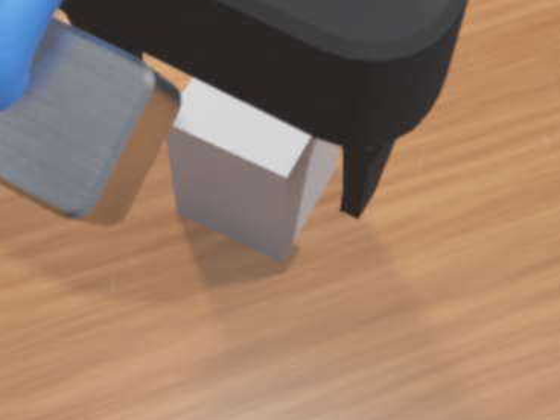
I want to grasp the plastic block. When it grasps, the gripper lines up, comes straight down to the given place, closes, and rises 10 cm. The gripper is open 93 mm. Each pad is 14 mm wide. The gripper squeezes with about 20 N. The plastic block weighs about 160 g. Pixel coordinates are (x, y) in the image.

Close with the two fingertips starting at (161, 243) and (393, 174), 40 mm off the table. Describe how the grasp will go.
It slips out as the fingers close.
